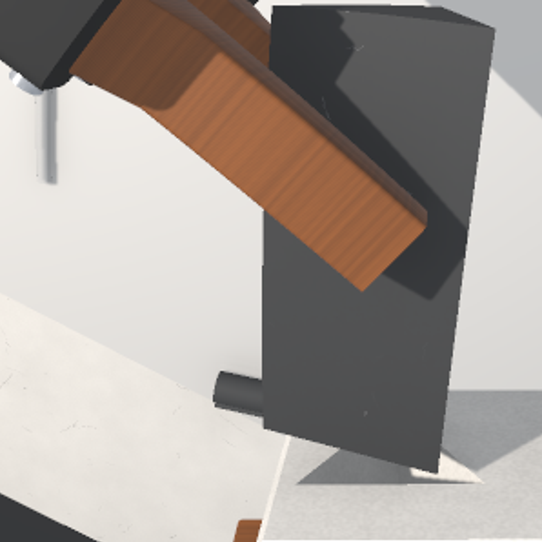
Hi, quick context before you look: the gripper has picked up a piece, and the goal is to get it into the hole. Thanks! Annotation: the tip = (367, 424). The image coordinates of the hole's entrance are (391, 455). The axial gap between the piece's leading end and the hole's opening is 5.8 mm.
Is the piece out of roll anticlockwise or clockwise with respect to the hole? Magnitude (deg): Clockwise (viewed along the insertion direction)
clockwise, 17 deg
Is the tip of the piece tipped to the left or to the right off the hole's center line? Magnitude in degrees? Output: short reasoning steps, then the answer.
Tip at (367, 424)
50 mm back along its center line: (392, 114)
If it were straight, that would be at (355, 109)
The difference has a component of 36.7 px to the right
At about 7.36 px/mm, that's 36.7 / 7.36 = 5.0 mm
Its tail end leans asin(5.0 / 50) = 6° that way, so its tip points to the left
Answer: left, 6 deg
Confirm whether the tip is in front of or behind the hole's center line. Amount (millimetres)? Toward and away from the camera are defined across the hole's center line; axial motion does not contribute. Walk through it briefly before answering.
Tip at (367, 424), hole at (391, 455)
Gap along the axis ≈ 5.8 mm
Pushed straight in, it lands at (368, 454)
Its miss has a component of 1.9 px away from the viewer
Scale that way ≈ 3.15 px/mm
Offset = 1.9 / 3.15 = 0.6 mm
Answer: behind, 0.6 mm
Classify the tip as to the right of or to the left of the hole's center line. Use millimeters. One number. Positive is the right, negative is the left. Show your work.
Tip at (367, 424), hole at (391, 455)
Gap along the axis ≈ 5.8 mm
Pushed straight in, it lands at (368, 454)
Its miss has a component of 22.6 px to the left
Scale that way ≈ 6.07 px/mm
Offset = 22.6 / 6.07 = 3.7 mm
Answer: -3.7
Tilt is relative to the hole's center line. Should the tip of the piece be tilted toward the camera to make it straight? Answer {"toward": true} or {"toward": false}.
{"toward": true}
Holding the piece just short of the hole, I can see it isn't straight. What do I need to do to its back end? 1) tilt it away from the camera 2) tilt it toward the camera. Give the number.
1
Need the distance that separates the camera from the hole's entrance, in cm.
13.8 cm
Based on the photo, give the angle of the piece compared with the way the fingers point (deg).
52 deg
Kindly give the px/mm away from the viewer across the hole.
3.2
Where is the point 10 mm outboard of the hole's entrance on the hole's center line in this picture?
(389, 401)
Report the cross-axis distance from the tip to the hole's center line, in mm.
3.8 mm
